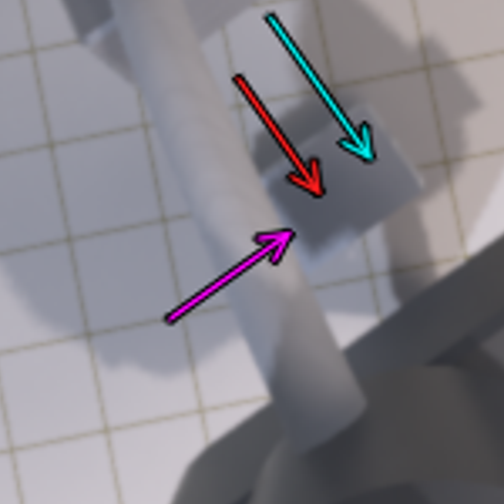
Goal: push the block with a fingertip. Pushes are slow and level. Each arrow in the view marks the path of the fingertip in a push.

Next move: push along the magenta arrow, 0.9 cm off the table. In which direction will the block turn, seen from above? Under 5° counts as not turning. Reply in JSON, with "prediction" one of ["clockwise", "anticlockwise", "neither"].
{"prediction": "neither"}
